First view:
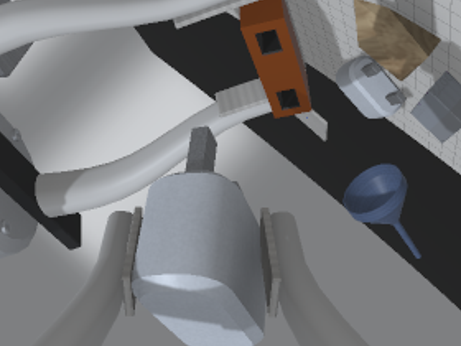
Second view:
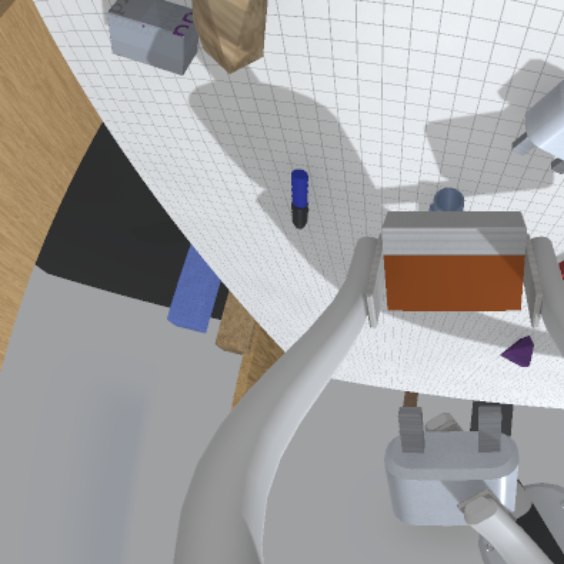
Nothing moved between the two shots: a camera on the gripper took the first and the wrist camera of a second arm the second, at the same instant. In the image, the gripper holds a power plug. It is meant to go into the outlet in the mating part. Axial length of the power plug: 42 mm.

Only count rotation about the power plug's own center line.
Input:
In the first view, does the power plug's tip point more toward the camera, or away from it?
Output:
Away
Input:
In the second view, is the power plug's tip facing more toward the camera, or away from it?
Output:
Toward
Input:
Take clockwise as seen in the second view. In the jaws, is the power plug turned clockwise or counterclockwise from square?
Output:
Clockwise
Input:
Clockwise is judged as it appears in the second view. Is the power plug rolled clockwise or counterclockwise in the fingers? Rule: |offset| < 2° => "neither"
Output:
Clockwise
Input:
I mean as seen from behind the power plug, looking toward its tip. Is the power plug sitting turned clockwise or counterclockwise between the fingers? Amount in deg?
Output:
Counterclockwise, 20°
